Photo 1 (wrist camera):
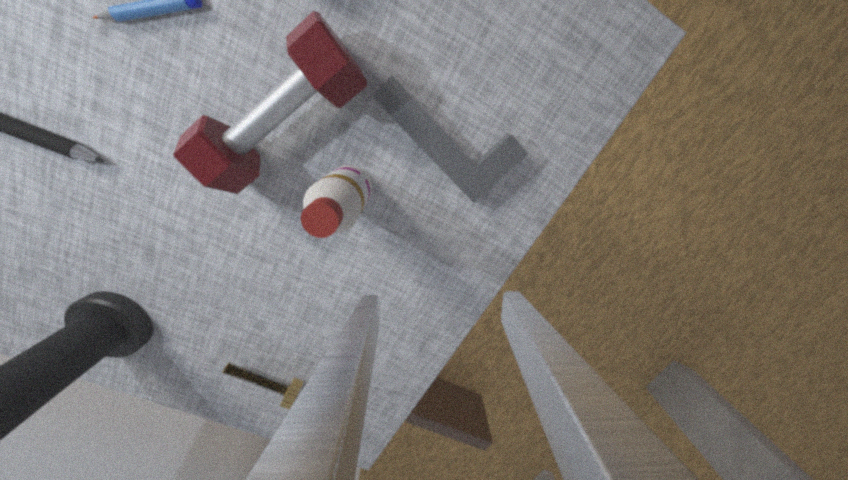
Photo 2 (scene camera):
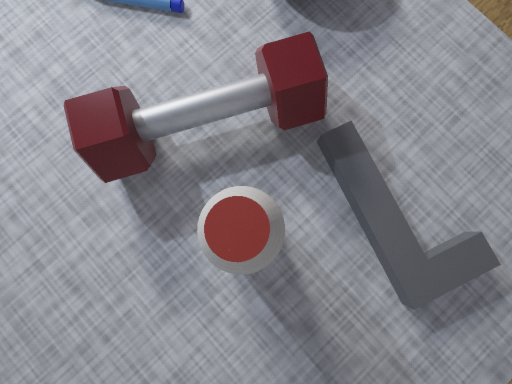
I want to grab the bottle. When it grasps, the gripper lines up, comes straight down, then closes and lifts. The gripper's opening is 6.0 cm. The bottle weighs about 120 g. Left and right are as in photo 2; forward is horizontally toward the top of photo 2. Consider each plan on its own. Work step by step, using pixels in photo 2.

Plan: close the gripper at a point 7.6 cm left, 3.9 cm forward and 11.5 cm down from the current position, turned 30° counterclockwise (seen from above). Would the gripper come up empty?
Open fingertips: (179, 243) and (300, 216)
Their height above the table: 10.0 cm
Way in: clear.
The fingers overlap it by 1.9 cm from their tips.
Width at the pads: 2.7 cm
Once gripped, the pads press on it head-on.
Weight: about 120 g
Center of mass: (243, 229), 0.0 cm horizontally from the middle of where it's gripped
The pads can hold that.
Answer: No

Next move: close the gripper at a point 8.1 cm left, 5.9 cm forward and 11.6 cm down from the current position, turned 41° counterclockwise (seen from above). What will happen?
Open fingertips: (173, 214) and (283, 167)
Their height above the table: 9.8 cm
Way in: clear.
The fingers overlap it by 2.1 cm from their tips.
They only catch its edge, so the first finger pushes it aside.
Answer: A finger catches its edge, and pushes it aside.

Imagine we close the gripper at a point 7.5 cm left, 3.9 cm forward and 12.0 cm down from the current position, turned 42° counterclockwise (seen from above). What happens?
Open fingertips: (185, 254) and (295, 205)
Their height above the table: 9.5 cm
Way in: clear.
The fingers overlap it by 2.4 cm from their tips.
Width at the pads: 3.2 cm
Once gripped, the pads press on it about 30° from head-on.
Weight: about 120 g
Center of mass: (243, 229), 0.1 cm horizontally from the middle of where it's gripped
The pads can hold that.
Answer: It's held firmly, and lifts cleanly.

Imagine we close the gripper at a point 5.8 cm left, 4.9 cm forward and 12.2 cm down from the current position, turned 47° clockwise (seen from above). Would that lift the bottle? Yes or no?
Open fingertips: (250, 158) and (301, 264)
Their height above the table: 9.3 cm
Way in: clear.
The fingers overlap it by 2.6 cm from their tips.
They meet a corner or a slope.
That's too steep for friction to hold.
Answer: No
